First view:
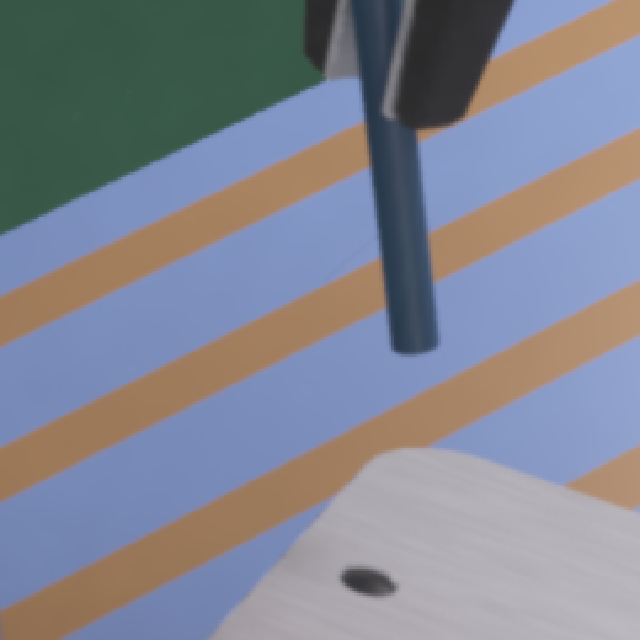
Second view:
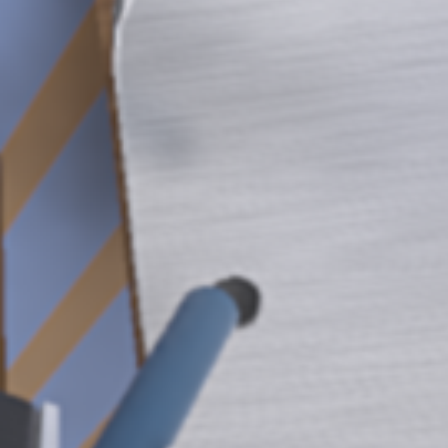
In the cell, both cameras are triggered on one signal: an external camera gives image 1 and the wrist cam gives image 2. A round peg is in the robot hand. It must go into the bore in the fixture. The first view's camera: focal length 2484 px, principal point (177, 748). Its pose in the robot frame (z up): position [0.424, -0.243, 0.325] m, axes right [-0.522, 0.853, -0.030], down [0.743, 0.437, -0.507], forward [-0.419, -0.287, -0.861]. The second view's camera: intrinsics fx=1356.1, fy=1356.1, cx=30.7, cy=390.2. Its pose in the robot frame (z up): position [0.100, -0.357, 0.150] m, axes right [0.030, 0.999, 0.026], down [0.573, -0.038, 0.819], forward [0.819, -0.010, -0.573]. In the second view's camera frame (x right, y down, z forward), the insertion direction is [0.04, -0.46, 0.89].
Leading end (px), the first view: (415, 347)
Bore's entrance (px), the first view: (368, 580)
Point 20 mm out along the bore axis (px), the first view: (400, 455)
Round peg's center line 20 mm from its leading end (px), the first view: (400, 207)
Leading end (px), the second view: (209, 311)
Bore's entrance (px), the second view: (233, 305)
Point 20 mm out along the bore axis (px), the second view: (248, 370)
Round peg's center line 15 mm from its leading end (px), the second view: (172, 376)
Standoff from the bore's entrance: 29.9 mm
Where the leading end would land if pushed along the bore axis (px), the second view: (192, 219)
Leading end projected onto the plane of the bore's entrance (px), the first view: (369, 533)
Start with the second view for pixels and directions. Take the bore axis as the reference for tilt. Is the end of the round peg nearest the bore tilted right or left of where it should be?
right
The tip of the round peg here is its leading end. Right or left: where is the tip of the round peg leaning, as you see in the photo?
right
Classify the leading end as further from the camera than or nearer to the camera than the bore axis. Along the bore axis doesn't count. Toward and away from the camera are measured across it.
Nearer
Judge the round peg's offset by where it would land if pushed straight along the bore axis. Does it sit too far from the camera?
No.
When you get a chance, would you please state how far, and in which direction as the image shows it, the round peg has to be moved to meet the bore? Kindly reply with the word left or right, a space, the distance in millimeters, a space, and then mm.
right 3.0 mm
